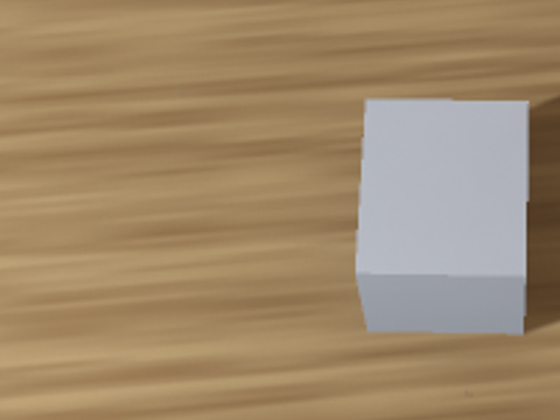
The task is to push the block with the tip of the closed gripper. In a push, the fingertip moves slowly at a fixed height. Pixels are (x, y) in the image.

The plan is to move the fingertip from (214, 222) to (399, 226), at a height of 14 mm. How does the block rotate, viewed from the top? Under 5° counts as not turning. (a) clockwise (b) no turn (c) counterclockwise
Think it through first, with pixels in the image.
In the image, it goes mostly right.
The center of mass is at (446, 218). Projected to the push's height, it's at (446, 226).
The push's line passes through the center of mass.
Pushing right, through the center of mass, slides it with almost no turn.
Answer: b
